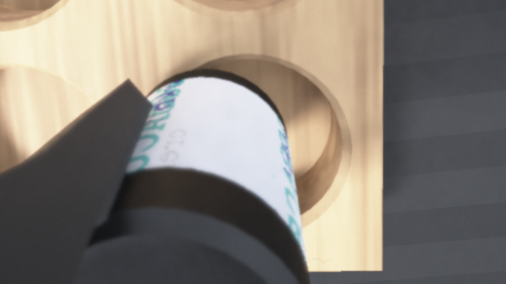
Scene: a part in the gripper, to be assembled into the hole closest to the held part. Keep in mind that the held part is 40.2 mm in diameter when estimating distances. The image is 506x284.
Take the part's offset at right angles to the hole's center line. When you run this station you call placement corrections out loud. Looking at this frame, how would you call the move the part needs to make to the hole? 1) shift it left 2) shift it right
2
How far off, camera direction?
2.9 mm too close to the camera.
